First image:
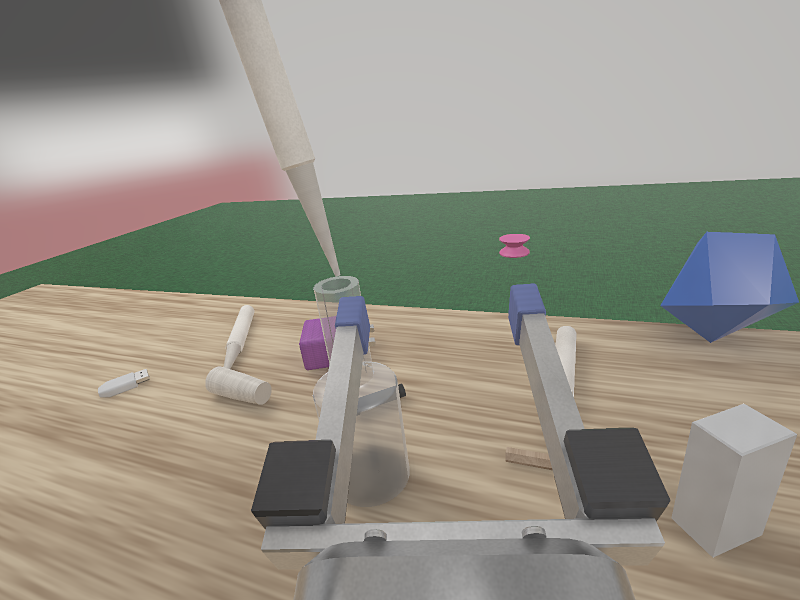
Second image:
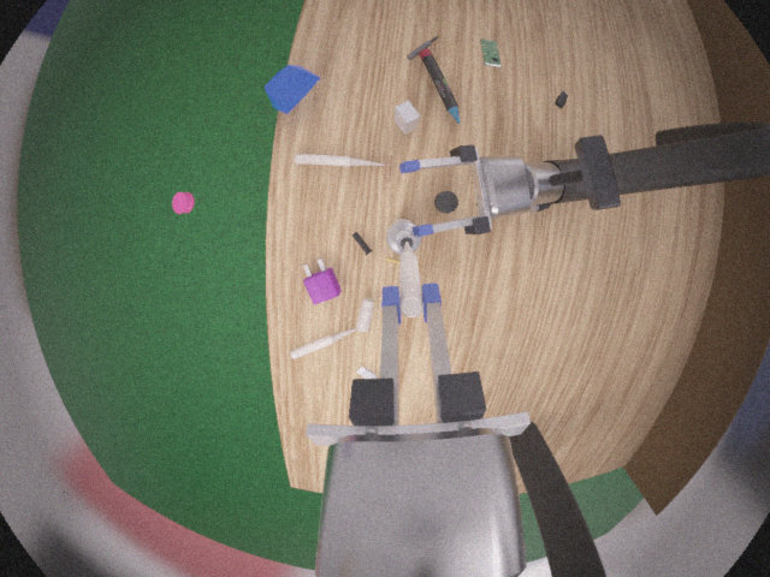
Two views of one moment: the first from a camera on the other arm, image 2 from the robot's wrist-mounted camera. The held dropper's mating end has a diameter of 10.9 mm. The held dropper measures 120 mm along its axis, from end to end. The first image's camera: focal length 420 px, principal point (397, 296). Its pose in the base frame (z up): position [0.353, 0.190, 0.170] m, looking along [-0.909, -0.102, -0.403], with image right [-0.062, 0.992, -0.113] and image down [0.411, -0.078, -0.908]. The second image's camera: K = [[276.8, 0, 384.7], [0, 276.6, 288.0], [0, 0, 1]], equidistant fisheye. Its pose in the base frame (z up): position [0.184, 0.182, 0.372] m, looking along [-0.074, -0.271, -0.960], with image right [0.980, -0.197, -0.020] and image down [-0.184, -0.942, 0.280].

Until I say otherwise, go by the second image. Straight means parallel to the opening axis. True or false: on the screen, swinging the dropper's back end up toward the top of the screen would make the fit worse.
False
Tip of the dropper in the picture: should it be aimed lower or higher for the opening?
lower
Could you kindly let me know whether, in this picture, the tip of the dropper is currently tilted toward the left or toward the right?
The tip is tilted toward the right.
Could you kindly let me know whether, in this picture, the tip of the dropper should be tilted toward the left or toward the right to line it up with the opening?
The tip should be tilted toward the left.
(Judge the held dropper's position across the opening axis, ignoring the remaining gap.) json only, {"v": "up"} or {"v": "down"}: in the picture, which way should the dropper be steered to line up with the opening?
{"v": "down"}
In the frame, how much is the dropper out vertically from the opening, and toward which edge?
1.5 mm, toward the top edge
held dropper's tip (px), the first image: (337, 275)
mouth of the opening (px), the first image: (336, 284)
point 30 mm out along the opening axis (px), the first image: (322, 213)
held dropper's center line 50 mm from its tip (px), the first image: (294, 152)
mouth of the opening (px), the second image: (406, 243)
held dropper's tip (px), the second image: (406, 242)
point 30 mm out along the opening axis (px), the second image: (408, 247)
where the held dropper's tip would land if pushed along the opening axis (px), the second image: (406, 241)
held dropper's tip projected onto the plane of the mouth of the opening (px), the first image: (339, 284)
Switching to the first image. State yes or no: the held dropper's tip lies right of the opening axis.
yes
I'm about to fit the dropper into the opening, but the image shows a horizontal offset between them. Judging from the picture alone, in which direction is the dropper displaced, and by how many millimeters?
Right, 1.4 mm.
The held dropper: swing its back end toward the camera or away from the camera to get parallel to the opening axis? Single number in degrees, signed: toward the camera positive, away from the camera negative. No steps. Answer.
6
